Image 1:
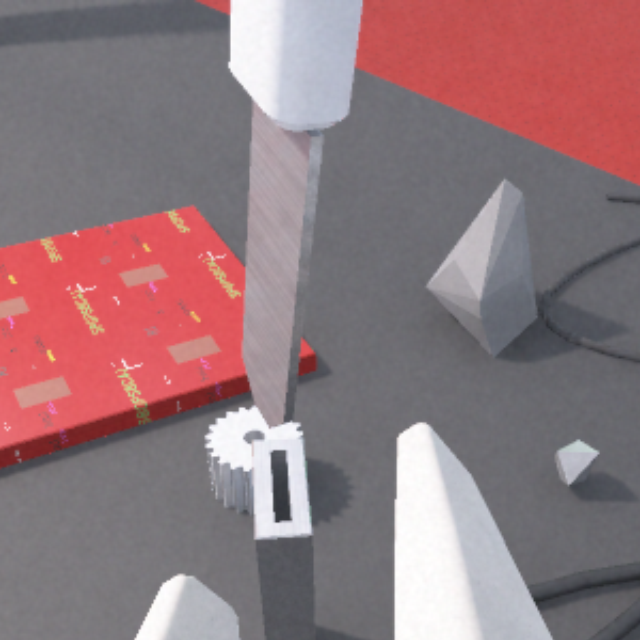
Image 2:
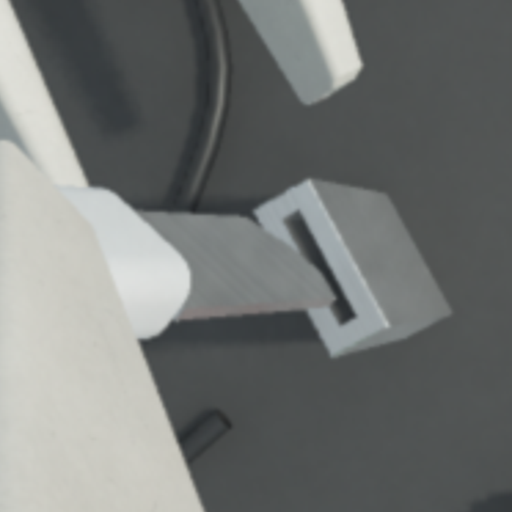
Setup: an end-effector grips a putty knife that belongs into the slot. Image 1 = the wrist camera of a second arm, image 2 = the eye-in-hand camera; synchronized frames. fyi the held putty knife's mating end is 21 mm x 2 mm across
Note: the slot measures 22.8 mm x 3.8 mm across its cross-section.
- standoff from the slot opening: 20.6 mm
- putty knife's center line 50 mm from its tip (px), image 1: (280, 198)
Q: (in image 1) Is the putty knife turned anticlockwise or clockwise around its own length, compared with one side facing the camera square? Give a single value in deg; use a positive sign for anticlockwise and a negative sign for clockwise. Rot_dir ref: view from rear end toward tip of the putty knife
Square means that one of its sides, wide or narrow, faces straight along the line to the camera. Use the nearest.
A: 26
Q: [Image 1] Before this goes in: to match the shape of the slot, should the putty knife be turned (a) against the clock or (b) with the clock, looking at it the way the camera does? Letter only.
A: b
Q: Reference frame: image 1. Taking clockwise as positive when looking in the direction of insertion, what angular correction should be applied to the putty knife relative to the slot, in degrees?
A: 21°
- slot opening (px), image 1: (280, 484)
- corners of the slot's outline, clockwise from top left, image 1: (270, 450), (286, 449), (292, 521), (274, 522)
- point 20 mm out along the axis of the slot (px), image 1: (276, 417)
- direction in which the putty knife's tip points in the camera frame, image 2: [0.49, 0.03, 0.87]
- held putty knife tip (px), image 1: (264, 416)
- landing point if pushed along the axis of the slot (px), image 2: (330, 261)
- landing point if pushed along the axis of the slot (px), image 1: (269, 485)
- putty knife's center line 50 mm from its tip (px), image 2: (177, 262)
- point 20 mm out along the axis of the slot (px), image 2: (292, 268)
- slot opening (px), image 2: (319, 267)
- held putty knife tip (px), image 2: (303, 261)
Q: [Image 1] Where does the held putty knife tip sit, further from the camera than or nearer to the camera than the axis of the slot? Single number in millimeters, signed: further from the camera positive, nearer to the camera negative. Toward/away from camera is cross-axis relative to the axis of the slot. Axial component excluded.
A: 0.0
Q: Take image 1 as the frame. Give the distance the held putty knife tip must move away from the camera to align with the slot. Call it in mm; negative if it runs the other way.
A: 0.0
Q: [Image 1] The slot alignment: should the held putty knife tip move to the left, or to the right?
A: right
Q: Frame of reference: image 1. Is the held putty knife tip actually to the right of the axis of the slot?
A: no
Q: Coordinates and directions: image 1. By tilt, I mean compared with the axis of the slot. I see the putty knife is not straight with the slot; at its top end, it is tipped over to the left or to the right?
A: It is tipped to the right.
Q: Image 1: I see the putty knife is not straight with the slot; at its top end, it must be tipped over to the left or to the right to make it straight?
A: It must be tipped to the left.
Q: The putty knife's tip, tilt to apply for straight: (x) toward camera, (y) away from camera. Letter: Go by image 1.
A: x
